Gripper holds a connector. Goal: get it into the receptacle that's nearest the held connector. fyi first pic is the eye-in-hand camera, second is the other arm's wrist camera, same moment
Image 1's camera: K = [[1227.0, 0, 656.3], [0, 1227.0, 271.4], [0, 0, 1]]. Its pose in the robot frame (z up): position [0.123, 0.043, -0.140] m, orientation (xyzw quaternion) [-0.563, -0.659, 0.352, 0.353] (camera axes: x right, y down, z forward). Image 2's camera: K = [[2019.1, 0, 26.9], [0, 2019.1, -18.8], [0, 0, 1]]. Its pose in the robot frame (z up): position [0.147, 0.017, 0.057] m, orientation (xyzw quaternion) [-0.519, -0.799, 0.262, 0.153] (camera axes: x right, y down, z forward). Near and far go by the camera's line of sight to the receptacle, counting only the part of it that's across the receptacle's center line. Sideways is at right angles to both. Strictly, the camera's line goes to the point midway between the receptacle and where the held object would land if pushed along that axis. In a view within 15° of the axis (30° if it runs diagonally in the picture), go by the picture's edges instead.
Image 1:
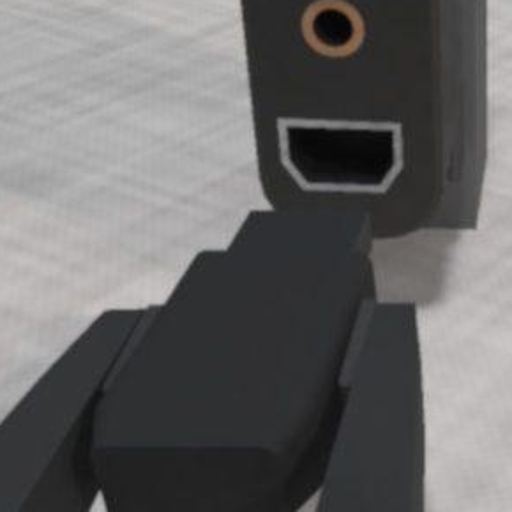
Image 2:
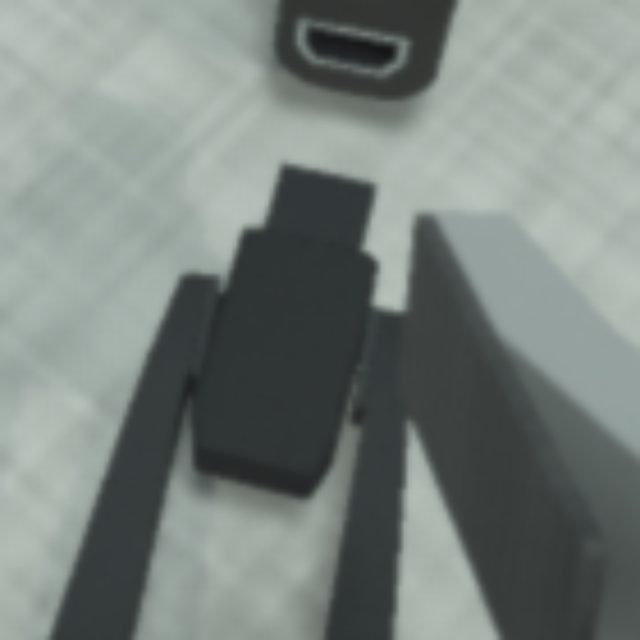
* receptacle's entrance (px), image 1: x=341, y=156
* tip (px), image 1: x=314, y=239
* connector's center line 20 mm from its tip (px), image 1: x=273, y=323
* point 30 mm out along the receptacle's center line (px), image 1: x=302, y=256
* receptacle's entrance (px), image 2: x=350, y=49
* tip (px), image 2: x=328, y=186
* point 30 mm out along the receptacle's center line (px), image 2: x=318, y=206
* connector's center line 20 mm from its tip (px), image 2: x=298, y=297
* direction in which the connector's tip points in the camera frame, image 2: [0.30, -0.78, 0.54]
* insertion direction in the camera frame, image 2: [0.25, -0.79, 0.55]
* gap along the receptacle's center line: 26.5 mm
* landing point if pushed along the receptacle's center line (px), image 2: x=355, y=48
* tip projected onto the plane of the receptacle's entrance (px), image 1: x=347, y=153
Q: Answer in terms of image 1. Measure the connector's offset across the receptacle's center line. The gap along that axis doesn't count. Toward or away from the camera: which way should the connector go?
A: Away from the camera
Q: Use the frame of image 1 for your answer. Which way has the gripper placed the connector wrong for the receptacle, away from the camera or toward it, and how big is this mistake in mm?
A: Toward the camera, 0.8 mm.
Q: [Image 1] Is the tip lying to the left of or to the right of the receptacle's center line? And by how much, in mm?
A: 0.6 mm right
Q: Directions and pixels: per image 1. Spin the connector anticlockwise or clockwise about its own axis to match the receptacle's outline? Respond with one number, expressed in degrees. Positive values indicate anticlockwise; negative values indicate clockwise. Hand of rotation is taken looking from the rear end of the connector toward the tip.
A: -3.4
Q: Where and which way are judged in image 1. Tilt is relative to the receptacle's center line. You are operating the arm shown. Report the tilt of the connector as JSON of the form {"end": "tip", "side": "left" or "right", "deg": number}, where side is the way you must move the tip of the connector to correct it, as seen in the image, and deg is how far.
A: {"end": "tip", "side": "left", "deg": 2.8}
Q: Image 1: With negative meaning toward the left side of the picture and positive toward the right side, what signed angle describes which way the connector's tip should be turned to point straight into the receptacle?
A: -2.8°
